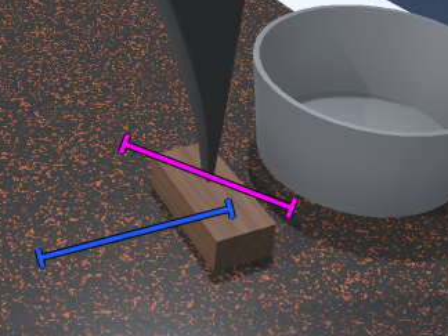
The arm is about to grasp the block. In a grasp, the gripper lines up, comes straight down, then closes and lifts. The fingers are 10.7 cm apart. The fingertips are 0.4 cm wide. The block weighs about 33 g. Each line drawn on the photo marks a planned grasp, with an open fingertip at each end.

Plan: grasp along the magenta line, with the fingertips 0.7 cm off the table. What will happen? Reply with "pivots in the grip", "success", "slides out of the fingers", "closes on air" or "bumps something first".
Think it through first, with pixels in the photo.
Open fingertips: (124, 143) and (291, 207)
Way in: clear.
The fingers overlap it by 1.4 cm from their tips.
They meet a corner or a slope.
That's too steep for friction to hold.
Answer: slides out of the fingers
